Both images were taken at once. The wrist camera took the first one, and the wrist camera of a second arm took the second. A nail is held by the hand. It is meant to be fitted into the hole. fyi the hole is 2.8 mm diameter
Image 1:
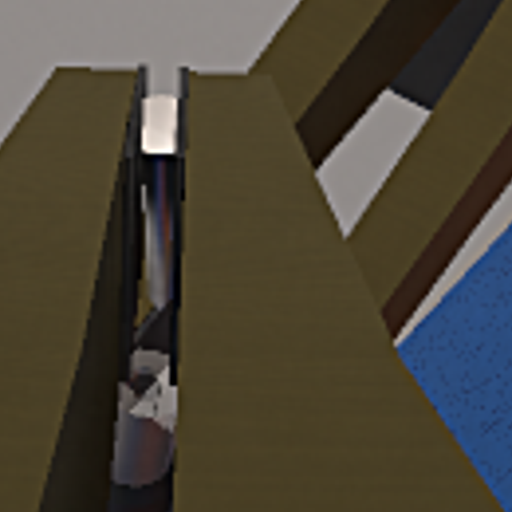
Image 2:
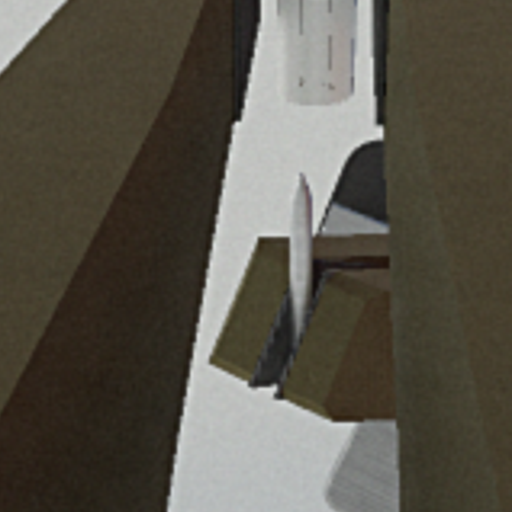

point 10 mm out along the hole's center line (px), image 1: (161, 316)
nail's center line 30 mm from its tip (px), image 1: (160, 131)
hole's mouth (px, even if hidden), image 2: (314, 90)
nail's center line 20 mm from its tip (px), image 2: (301, 308)
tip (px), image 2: (301, 174)
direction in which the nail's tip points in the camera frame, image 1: [-0.06, 0.63, 0.77]

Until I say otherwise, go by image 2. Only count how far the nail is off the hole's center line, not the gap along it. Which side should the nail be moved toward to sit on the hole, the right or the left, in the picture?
right

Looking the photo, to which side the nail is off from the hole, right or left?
Left
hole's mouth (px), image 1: (146, 383)
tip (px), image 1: (160, 308)
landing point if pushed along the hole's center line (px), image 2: (303, 98)

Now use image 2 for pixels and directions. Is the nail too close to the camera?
Yes.

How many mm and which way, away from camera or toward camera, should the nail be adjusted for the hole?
2.0 mm away from the camera.
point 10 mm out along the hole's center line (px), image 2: (312, 180)
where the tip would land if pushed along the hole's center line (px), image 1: (148, 363)

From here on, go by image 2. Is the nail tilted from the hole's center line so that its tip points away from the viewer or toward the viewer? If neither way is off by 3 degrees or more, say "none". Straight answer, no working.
toward

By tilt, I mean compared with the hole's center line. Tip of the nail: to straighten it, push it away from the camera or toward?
Away
